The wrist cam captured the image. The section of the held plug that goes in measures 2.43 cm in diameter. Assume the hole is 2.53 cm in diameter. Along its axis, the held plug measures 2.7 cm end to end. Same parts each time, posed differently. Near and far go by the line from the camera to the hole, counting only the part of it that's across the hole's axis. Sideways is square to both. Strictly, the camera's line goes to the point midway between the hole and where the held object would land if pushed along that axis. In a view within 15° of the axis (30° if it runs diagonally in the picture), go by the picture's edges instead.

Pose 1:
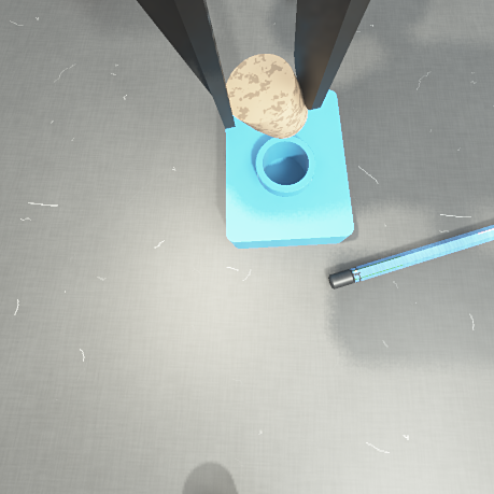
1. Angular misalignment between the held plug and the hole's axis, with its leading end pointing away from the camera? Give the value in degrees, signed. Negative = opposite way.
6
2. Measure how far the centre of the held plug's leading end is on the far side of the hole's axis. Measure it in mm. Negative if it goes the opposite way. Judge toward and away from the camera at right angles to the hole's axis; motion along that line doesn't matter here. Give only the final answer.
2

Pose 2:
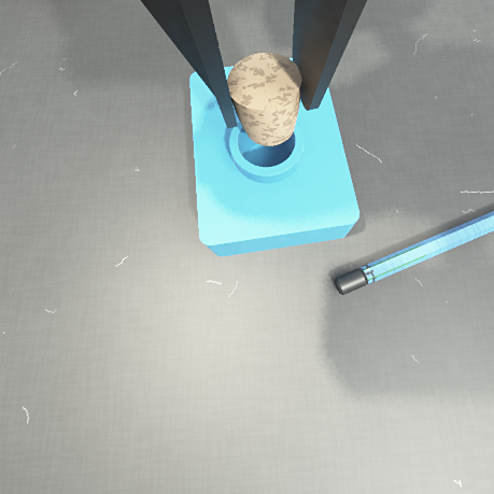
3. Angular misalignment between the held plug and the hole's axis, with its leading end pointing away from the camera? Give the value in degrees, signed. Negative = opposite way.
-7
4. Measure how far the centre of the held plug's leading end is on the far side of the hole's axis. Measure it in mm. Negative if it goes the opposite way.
1

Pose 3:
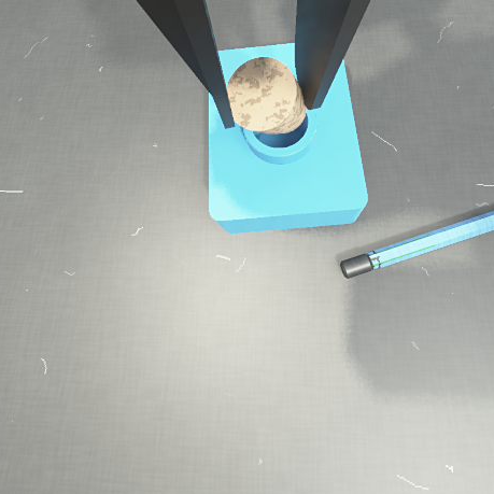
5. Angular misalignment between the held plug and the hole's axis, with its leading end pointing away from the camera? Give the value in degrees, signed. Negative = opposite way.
15
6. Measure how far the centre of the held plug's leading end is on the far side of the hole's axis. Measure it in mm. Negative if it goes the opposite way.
0

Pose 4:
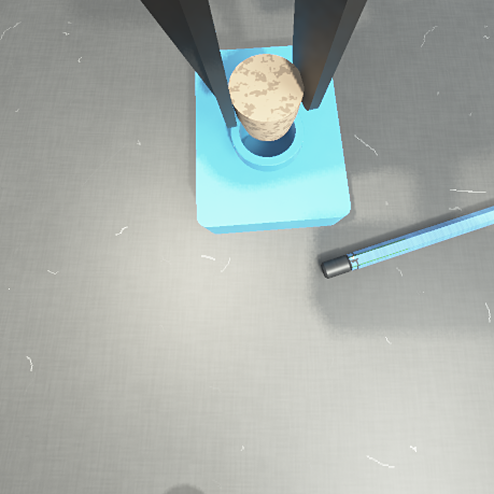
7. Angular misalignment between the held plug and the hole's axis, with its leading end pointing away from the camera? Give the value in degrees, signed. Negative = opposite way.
0
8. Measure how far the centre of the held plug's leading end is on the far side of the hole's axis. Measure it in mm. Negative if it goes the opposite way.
0

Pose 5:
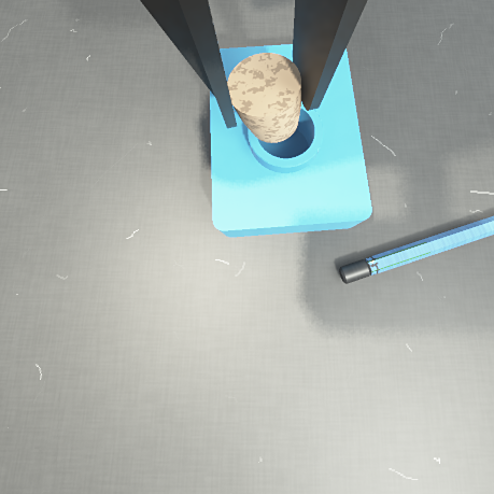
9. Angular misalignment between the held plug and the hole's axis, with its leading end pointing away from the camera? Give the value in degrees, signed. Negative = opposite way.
-5
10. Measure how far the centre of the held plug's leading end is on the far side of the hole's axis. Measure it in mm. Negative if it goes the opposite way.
1

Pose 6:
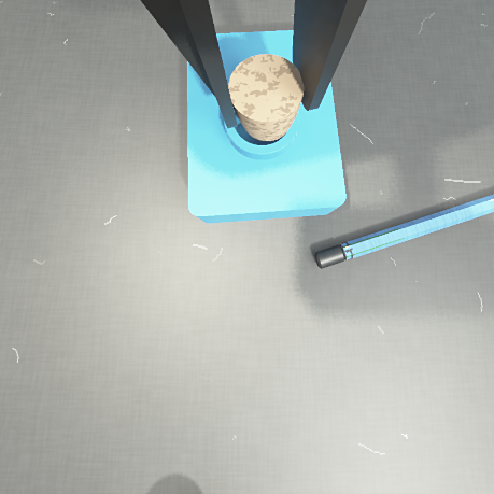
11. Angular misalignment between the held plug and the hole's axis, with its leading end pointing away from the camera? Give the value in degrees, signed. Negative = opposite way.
-2
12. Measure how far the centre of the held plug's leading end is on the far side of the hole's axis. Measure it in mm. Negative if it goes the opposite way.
-3

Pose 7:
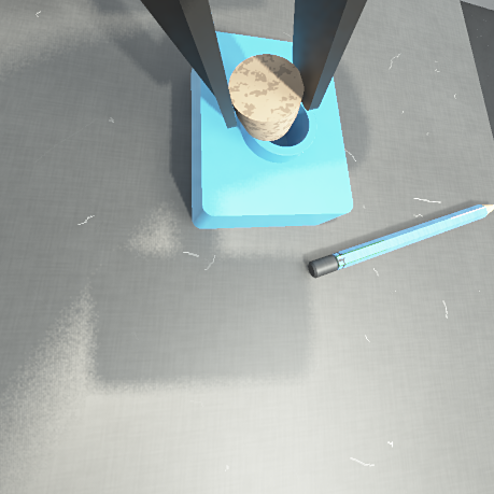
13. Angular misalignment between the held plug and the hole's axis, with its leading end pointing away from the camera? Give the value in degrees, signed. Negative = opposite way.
13
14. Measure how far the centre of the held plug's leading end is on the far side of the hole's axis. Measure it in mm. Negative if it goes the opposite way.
-8

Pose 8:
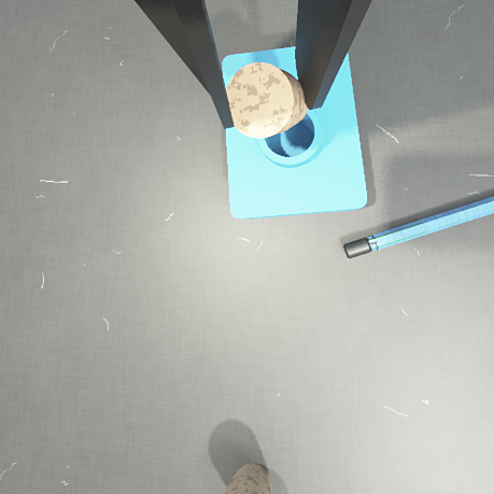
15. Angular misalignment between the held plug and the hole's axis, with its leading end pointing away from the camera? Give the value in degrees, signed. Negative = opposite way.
12
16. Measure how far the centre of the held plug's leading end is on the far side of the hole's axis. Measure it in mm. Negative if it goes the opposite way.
5
